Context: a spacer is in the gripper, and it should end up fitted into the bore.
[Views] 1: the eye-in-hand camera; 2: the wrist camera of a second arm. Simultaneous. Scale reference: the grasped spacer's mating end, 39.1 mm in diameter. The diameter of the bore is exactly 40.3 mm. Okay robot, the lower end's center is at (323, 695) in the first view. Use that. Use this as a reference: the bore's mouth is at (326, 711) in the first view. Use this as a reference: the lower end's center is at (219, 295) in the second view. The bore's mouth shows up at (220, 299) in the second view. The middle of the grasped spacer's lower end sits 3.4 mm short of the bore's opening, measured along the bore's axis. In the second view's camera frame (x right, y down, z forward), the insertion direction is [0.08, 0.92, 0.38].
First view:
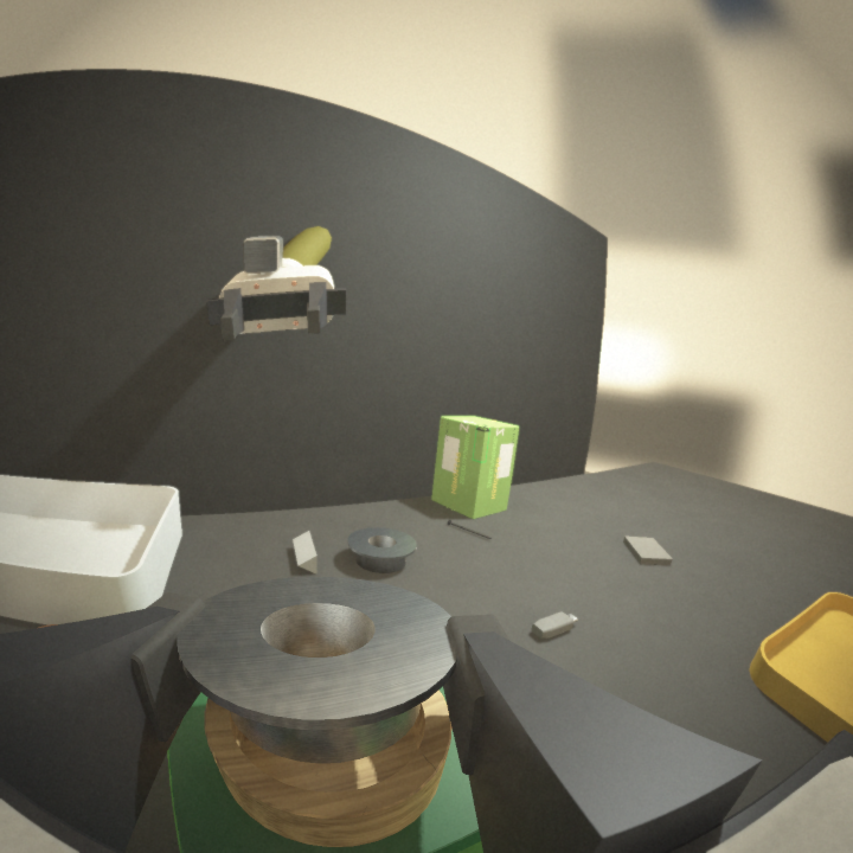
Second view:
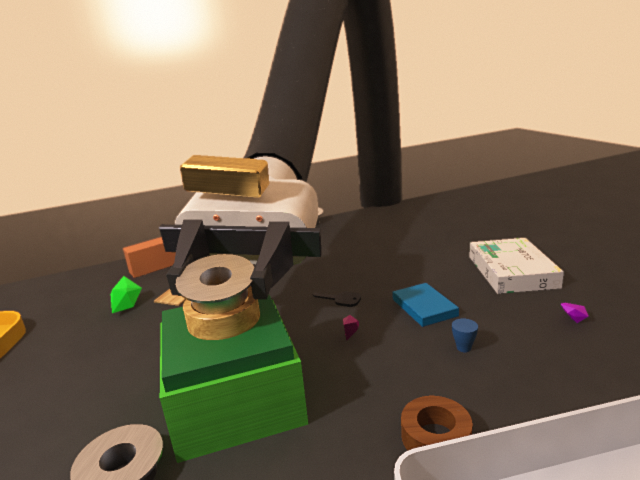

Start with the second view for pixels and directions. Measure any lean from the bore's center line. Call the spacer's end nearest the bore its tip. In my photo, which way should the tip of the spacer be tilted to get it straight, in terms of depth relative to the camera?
Toward the camera
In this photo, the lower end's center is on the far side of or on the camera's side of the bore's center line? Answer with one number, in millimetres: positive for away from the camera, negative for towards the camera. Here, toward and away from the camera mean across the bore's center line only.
-1.6
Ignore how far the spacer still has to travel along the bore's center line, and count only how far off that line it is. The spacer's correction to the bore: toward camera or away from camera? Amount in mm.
Away from camera, 1.6 mm.
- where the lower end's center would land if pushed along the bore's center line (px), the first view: (324, 705)
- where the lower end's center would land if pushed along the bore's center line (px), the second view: (220, 300)
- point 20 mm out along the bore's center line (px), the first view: (323, 642)
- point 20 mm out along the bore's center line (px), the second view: (215, 273)
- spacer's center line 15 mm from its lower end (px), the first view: (318, 636)
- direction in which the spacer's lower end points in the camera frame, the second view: [0.05, 0.85, 0.53]
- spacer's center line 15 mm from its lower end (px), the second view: (216, 278)
